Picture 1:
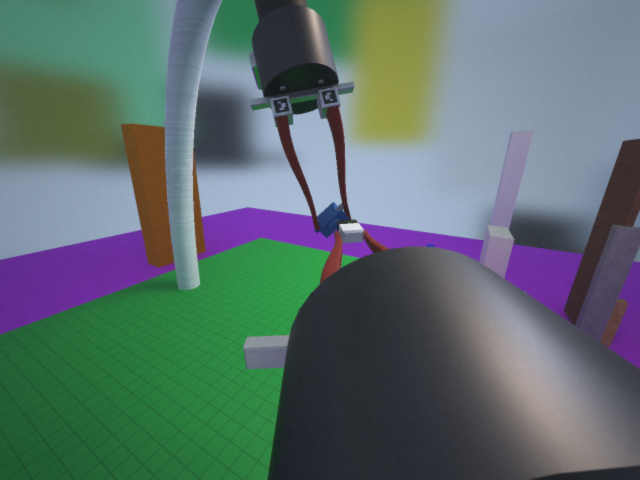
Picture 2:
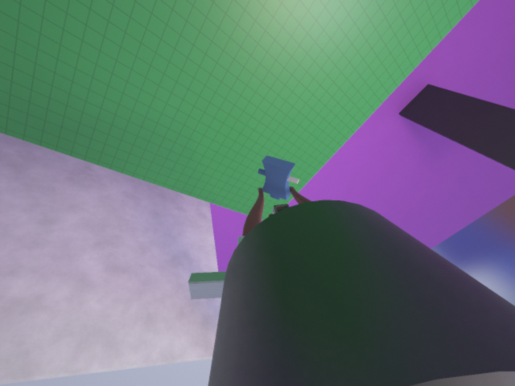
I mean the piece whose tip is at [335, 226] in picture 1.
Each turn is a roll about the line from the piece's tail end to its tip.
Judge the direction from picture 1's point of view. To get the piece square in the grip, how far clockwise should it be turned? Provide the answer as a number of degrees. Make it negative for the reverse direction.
31
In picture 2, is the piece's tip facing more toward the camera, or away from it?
Away
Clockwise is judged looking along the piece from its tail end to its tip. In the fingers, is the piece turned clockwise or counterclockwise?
Clockwise
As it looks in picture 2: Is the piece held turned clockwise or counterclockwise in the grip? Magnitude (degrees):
Clockwise, 31°
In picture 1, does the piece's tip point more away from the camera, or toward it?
Toward
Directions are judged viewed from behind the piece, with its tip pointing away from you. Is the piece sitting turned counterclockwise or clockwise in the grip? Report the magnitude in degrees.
Clockwise, 31°
